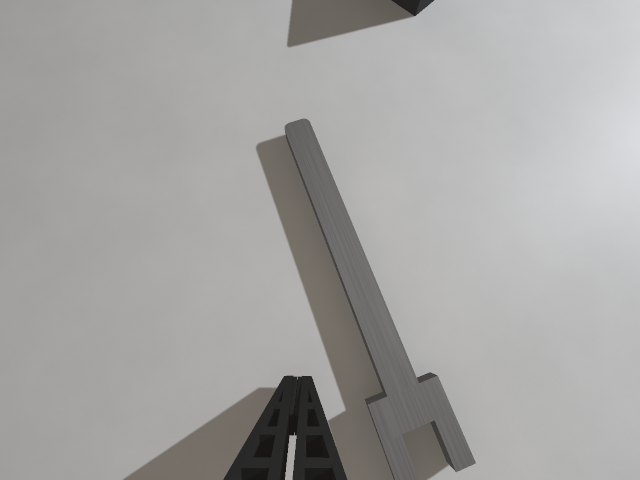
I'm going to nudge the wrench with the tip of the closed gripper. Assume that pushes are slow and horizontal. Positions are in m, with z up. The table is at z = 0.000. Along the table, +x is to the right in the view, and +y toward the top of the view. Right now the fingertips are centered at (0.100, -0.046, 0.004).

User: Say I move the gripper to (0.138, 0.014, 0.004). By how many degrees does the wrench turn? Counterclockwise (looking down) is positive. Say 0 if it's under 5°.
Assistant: 0

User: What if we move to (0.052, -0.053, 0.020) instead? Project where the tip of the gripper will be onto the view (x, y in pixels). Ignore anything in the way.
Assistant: (181, 411)

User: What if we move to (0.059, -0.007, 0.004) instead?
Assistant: (220, 302)
